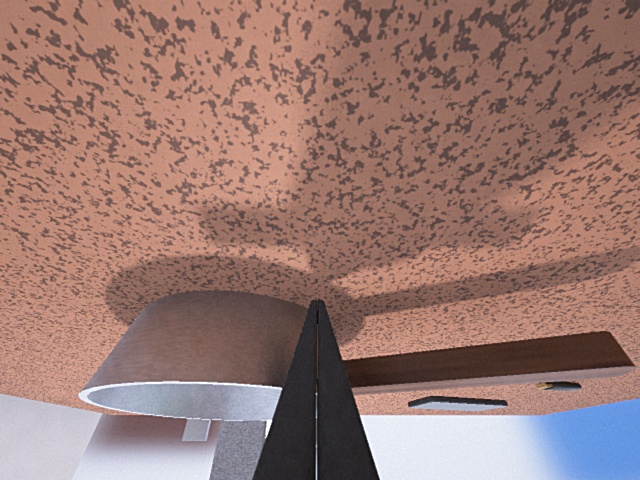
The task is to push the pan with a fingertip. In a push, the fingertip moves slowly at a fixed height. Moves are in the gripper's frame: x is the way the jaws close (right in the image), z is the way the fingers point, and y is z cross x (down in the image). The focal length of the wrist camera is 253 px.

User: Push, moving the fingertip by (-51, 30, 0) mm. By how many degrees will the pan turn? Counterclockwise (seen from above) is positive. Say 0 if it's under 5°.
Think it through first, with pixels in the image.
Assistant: The push goes from (317, 302) to (231, 324).
In the image, it goes mostly left.
The center of mass is at (248, 356). Projected to the push's height, it's at (249, 347).
The push's line passes above the center of mass.
Pushing left, above the center of mass, turns it counterclockwise.
Answer: 24

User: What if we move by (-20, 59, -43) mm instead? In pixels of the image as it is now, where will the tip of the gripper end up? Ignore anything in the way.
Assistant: (282, 417)

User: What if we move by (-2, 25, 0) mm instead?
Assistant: (314, 322)

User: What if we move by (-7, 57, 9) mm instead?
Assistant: (307, 328)
